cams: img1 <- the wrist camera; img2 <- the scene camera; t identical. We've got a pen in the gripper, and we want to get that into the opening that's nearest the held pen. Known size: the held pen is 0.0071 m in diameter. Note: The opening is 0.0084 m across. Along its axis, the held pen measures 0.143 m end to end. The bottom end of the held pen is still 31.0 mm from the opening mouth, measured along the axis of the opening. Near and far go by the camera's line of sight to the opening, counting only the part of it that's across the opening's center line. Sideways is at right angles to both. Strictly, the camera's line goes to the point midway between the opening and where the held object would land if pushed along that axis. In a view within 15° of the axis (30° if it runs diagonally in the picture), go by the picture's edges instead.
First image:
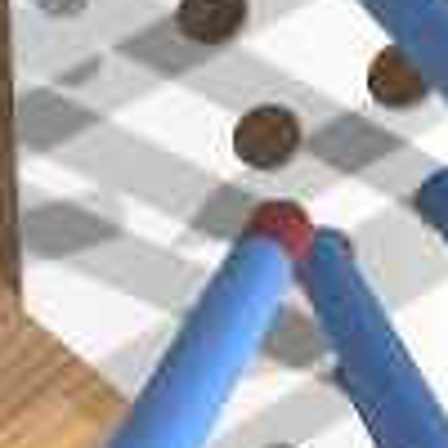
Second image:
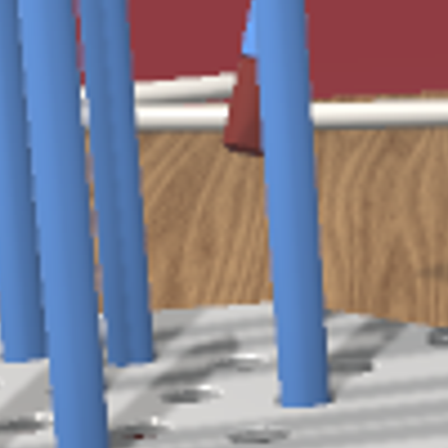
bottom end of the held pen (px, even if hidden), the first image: (282, 226)
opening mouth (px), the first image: (267, 139)
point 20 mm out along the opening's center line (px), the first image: (298, 192)
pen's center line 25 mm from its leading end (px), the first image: (235, 307)
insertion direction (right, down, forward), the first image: [-0.01, -0.42, 0.91]
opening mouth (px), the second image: (238, 362)
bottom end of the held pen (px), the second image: (243, 153)
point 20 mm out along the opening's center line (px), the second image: (229, 231)
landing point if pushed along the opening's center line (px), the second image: (258, 356)
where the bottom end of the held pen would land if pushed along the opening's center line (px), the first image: (235, 139)
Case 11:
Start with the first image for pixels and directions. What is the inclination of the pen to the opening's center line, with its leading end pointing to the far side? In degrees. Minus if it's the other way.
12
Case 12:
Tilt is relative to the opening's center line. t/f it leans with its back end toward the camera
true
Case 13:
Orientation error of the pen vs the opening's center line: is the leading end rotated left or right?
right
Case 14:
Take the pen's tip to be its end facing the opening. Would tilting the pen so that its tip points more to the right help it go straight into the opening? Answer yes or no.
no
